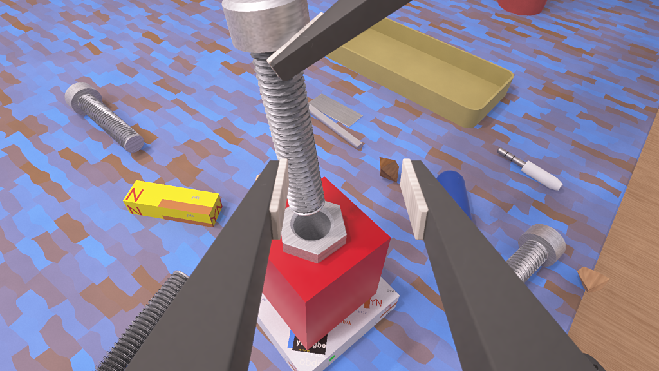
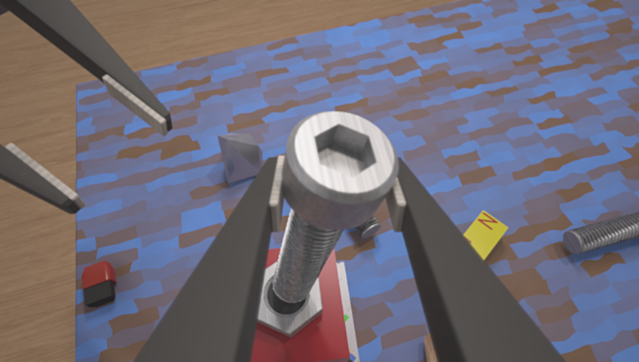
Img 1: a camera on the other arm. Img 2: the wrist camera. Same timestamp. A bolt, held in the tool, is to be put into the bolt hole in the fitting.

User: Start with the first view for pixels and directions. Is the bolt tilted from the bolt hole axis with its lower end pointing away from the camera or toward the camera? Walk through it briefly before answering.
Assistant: If it were straight, the bolt would be seen about 38° from end-on
It's seen about 47° from end-on
Its upper end leans 47 - 38 = 9° away from the camera, so its lower end points toward the camera
Answer: toward
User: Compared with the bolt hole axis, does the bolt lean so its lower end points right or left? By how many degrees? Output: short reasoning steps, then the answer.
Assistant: Lower end at (307, 203)
50 mm back along its center line: (290, 125)
If it were straight, that would be at (305, 134)
The difference has a component of 15.2 px left
At about 2.22 px/mm, that's 15.2 / 2.22 = 6.8 mm
Its upper end leans asin(6.8 / 50) = 8° that way, so its lower end points right
Answer: right, 8°
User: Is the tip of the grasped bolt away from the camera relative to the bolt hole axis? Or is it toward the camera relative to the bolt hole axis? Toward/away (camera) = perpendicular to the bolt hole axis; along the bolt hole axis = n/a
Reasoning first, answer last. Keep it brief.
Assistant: The first view: lower end at (307, 203), bolt hole at (312, 222)
The second view: lower end at (292, 283), bolt hole at (286, 293)
Let g be the gap along the axis, d the offset away from the first view's camera, and s the offset to the right in the first view
s ≈ -2.6 mm
In the first view it looks 10.4 mm out along the axis: 0.57 g + 0.82 d + 0.01 s = 10.4
In the second view it looks 3.5 mm out along the axis: 0.27 g - 0.73 d - 0.62 s = 3.5
Solving: g = 14.4 mm, d = 2.7 mm
Answer: away
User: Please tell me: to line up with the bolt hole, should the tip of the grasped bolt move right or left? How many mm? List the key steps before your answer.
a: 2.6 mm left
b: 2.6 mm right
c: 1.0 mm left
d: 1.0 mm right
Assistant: Lower end at (307, 203), bolt hole at (312, 222)
Gap along the axis ≈ 14.2 mm
Pushed straight in, it lands at (307, 219)
Its miss has a component of 4.6 px left
Scale that way ≈ 1.77 px/mm
Offset = 4.6 / 1.77 = 2.6 mm
Answer: b
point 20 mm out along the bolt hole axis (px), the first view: (312, 200)
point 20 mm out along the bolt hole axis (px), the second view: (283, 281)
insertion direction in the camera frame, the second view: [0.00, 0.52, 0.85]
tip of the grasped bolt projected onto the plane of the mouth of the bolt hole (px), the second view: (293, 291)
